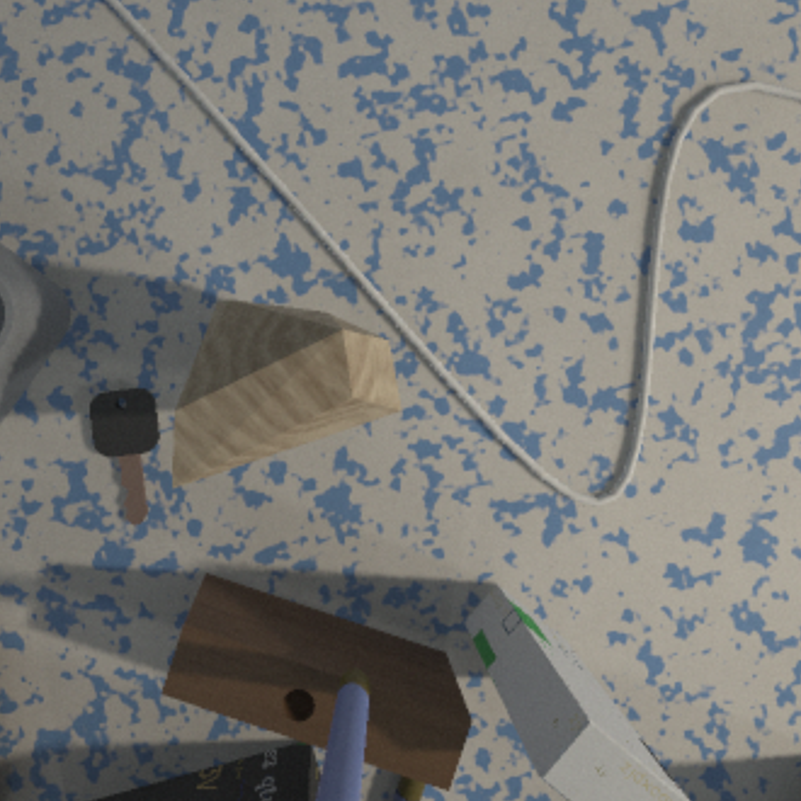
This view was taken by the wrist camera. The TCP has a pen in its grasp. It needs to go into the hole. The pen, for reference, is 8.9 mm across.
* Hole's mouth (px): (298, 705)
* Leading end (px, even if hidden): (355, 683)
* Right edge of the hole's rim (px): (315, 705)
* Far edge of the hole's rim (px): (299, 721)
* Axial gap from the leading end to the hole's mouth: 0.9 mm
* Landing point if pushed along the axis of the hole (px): (355, 681)
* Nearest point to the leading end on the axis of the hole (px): (298, 707)

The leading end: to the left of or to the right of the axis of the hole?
Right

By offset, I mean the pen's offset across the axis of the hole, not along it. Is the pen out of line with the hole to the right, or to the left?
right

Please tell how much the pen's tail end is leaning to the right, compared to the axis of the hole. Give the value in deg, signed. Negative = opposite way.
-6.8

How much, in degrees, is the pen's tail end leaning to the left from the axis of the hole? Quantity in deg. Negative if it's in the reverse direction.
6.8

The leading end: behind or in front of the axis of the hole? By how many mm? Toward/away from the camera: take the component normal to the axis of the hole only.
7.0 mm in front

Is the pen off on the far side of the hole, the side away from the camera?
No

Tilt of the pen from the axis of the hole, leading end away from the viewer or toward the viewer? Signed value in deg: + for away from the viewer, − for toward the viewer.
9.7

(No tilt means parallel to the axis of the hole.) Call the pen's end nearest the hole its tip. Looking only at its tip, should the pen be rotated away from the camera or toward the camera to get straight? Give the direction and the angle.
Toward the camera, 9.7°
